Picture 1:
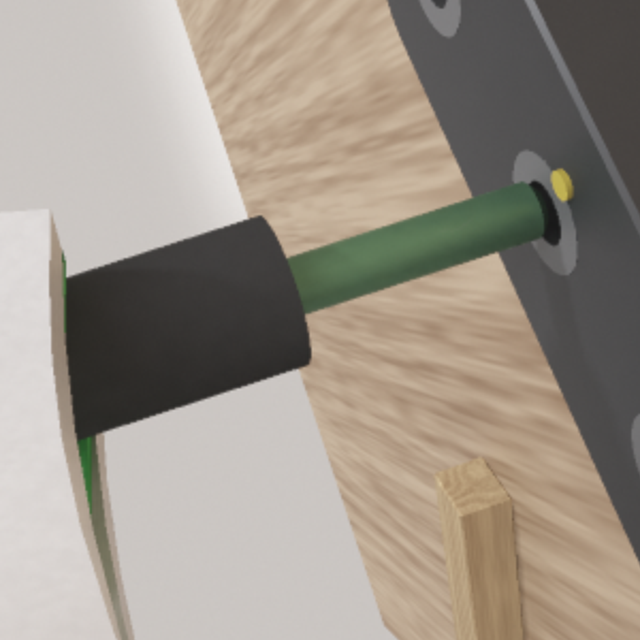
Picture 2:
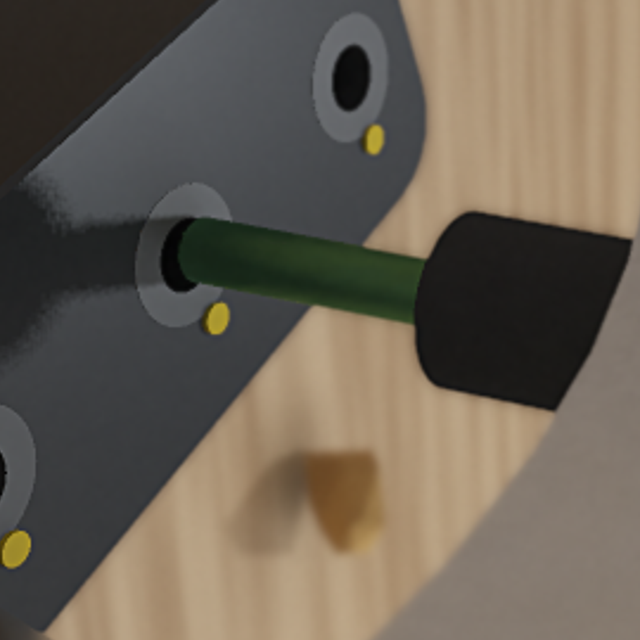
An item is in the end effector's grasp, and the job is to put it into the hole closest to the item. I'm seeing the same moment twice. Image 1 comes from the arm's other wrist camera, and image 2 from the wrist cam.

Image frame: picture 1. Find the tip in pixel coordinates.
(538, 207)
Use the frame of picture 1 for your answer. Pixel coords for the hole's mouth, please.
(544, 213)
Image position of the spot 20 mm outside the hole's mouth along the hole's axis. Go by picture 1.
(261, 311)
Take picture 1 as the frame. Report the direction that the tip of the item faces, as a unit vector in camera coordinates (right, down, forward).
[0.95, -0.31, 0.04]
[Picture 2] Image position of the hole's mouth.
(186, 255)
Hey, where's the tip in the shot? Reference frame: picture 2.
(192, 247)
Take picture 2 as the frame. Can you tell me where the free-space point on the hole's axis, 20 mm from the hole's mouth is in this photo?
(482, 314)
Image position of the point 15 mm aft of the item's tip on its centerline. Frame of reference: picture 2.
(414, 290)
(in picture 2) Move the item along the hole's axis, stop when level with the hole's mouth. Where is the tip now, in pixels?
(190, 247)
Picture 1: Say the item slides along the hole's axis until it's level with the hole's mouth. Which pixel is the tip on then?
(540, 206)
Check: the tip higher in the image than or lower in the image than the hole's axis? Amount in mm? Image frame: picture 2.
0.5 mm higher
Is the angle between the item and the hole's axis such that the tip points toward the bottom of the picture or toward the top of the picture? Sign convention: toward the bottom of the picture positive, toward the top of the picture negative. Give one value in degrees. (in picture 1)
1
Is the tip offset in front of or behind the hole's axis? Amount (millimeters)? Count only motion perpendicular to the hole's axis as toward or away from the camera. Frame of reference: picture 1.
0.3 mm behind
